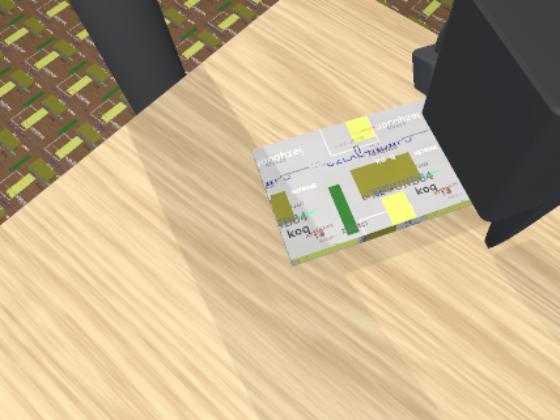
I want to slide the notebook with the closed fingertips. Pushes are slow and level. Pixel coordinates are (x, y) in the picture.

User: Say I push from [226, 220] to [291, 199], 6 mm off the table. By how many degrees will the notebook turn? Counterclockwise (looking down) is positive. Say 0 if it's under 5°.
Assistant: 0

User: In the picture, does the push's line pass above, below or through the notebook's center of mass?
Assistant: Through it

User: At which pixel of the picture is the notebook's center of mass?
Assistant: [365, 175]

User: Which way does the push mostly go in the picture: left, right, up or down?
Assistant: right
